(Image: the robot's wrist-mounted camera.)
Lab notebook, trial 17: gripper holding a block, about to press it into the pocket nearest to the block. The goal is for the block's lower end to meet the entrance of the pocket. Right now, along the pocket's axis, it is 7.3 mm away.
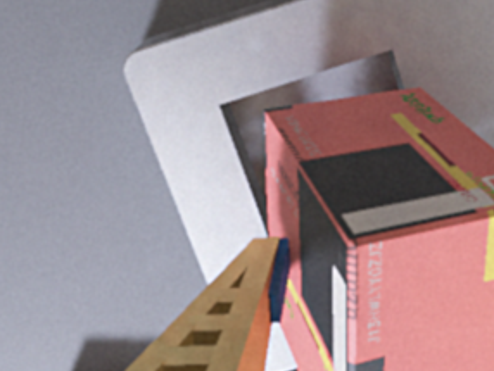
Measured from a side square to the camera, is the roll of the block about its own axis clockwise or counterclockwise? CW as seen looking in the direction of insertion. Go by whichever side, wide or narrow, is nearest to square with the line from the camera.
clockwise
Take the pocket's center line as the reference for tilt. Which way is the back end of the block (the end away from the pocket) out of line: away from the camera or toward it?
Away from the camera
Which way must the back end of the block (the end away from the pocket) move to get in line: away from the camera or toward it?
Toward it
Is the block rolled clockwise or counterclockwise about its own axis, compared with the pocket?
clockwise
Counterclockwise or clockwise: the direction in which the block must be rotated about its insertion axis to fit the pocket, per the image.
counterclockwise
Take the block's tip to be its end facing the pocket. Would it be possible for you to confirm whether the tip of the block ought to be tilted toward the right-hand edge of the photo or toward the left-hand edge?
It ought to be tilted toward the right-hand edge.
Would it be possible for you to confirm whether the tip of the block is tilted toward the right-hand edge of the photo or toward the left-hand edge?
It is tilted toward the left-hand edge.
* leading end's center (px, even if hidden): (343, 198)
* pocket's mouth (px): (342, 187)
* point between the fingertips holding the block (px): (402, 247)
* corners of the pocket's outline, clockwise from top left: (218, 104), (392, 49), (456, 262), (296, 316)
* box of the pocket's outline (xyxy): [218, 49, 456, 316]
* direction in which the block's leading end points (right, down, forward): [-0.37, -0.36, 0.85]
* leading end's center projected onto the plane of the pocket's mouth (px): (341, 185)
